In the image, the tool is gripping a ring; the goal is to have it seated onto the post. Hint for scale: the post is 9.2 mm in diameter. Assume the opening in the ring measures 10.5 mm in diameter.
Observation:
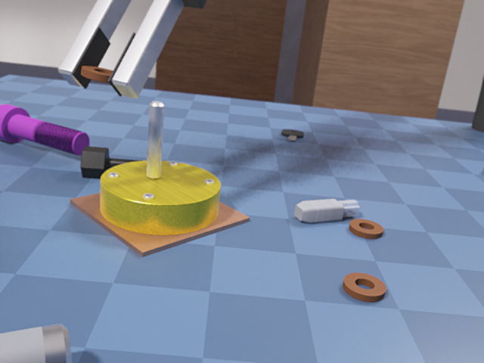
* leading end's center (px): (102, 78)
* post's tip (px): (157, 102)
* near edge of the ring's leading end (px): (101, 82)
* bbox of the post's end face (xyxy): [151, 101, 162, 103]
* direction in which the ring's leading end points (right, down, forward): [-0.24, 0.92, 0.30]
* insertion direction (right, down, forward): [-0.11, 0.93, 0.36]
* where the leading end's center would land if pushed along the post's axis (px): (102, 109)
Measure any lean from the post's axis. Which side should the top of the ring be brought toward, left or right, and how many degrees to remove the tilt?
Left, 8°
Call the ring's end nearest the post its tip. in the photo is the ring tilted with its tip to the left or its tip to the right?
left
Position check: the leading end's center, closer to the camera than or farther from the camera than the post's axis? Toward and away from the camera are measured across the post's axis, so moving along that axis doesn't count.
closer
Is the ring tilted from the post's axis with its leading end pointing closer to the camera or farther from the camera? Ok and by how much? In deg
1° closer
